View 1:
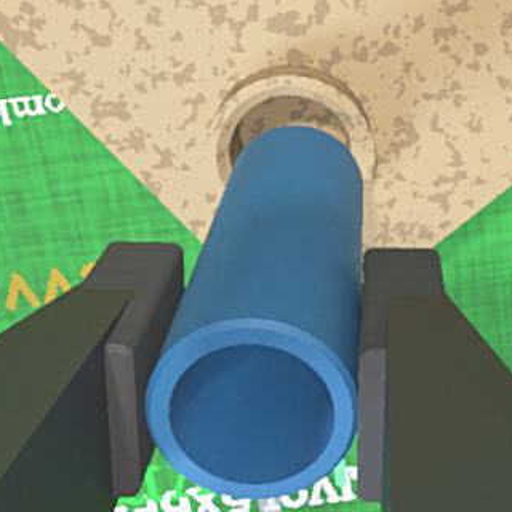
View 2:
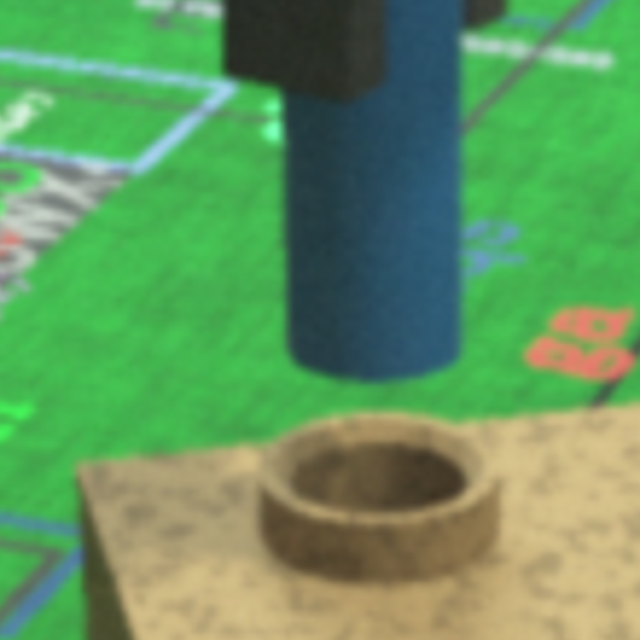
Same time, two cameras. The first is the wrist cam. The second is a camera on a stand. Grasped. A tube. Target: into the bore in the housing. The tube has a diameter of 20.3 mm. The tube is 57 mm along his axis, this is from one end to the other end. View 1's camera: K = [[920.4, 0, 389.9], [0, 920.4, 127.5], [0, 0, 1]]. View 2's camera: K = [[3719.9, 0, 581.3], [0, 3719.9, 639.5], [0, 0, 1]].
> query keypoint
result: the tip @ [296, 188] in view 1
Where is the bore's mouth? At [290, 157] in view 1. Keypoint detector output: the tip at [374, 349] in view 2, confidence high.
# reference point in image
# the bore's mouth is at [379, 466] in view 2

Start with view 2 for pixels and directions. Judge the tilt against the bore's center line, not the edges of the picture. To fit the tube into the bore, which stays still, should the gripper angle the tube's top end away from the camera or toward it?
Angle the top end 3 degrees toward the camera.
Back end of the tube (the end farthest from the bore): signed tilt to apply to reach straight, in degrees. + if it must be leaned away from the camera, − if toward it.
-3°
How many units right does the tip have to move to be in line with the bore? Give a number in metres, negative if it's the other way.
+0.0003
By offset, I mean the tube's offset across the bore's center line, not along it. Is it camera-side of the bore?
Yes.
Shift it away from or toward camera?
Away
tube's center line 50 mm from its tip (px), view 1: [260, 375]
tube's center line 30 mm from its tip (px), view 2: [371, 99]
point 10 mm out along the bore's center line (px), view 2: [378, 389]
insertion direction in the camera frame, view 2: [-0.02, 0.87, 0.49]
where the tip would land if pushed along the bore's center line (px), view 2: [376, 472]
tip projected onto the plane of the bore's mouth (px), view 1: [299, 154]
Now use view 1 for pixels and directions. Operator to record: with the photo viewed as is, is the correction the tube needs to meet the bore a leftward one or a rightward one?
Leftward
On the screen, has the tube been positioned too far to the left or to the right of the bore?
It has been positioned too far to the right.
